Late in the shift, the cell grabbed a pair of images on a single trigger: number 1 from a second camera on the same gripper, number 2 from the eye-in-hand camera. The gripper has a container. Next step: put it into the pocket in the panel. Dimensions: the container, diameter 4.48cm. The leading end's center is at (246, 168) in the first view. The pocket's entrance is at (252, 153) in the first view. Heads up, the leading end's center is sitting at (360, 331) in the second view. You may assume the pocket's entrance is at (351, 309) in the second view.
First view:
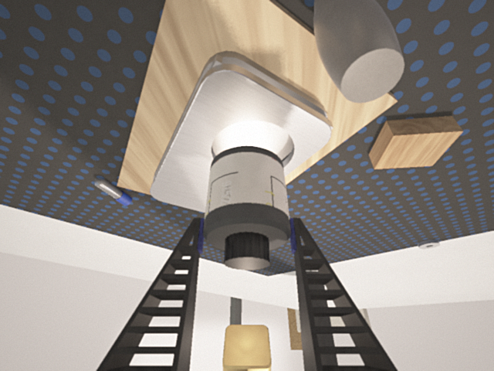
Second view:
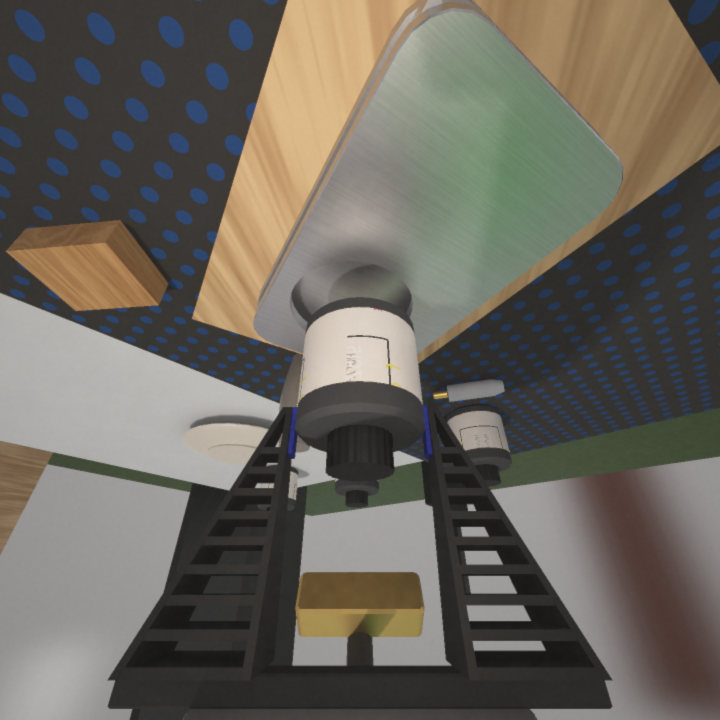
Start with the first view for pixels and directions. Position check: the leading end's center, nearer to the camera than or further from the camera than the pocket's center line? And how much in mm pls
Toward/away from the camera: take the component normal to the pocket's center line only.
0 mm
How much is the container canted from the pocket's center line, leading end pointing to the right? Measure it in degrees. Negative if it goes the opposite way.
0.0
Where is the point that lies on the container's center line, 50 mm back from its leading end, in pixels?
(246, 247)
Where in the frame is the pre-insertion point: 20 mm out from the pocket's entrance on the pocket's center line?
(253, 178)
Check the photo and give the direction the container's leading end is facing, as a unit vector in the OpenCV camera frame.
[0.00, -0.83, 0.56]
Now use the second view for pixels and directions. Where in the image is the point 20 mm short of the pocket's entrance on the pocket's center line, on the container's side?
(350, 346)
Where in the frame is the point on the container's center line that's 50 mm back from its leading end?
(360, 447)
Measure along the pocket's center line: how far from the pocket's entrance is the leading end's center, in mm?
12 mm
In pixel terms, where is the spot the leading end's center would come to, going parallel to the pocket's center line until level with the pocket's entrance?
(360, 309)
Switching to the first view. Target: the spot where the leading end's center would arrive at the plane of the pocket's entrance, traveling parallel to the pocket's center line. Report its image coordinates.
(246, 153)
